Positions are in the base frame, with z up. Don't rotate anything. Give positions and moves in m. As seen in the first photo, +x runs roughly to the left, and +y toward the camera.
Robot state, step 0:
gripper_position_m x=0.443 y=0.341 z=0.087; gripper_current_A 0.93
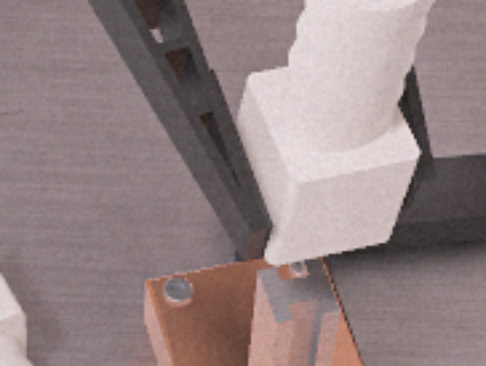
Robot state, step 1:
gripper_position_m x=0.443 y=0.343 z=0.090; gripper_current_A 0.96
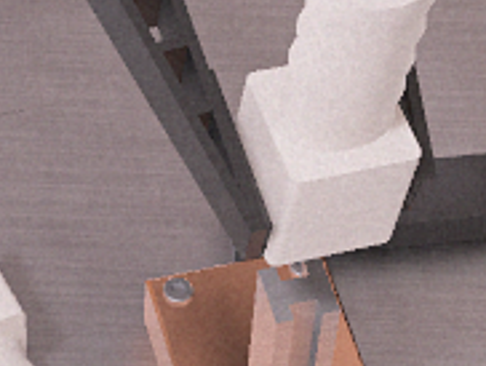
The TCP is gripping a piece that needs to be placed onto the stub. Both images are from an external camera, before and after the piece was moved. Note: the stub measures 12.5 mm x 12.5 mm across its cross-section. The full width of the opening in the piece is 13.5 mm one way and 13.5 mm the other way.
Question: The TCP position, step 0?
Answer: x=0.443 y=0.341 z=0.087
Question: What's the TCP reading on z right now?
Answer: 0.090
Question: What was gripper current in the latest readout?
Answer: 0.96 A
